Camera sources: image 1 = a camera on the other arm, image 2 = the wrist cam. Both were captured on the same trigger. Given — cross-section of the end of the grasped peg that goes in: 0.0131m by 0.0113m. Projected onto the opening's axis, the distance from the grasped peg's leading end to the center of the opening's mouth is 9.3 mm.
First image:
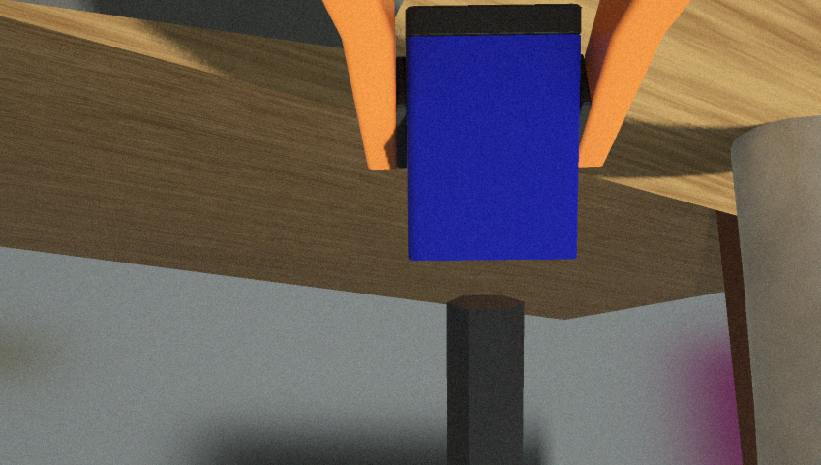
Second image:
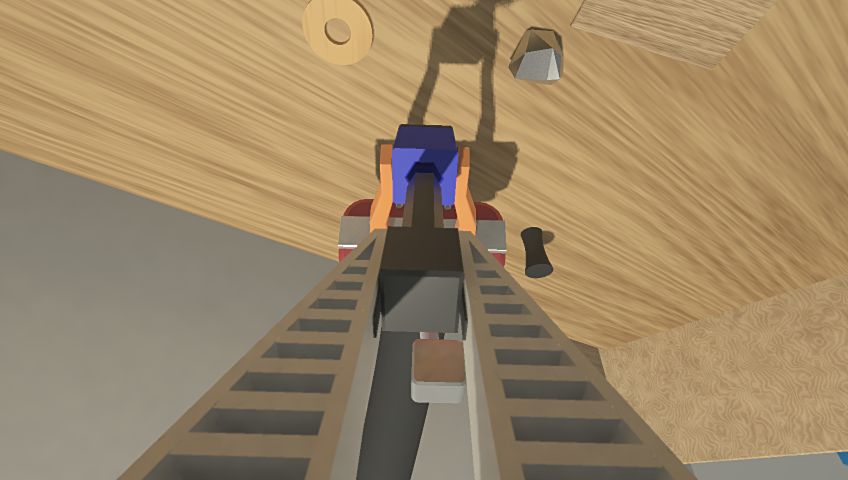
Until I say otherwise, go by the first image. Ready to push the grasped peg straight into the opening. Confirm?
Yes. It's lined up and straight, so push it straight in.
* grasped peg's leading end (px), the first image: (485, 302)
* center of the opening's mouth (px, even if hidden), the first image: (485, 247)
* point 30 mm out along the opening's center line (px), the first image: (485, 419)
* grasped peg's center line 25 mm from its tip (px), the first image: (485, 443)
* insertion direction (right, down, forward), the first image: [-0.01, -0.99, -0.13]
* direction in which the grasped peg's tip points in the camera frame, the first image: [-0.01, -0.99, -0.13]
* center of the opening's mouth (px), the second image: (424, 177)
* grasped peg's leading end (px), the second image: (424, 187)
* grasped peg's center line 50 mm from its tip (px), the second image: (421, 260)
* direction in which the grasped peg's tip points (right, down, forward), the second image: [0.01, -0.52, 0.86]
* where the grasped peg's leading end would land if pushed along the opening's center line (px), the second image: (424, 177)
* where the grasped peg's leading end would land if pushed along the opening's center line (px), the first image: (485, 247)
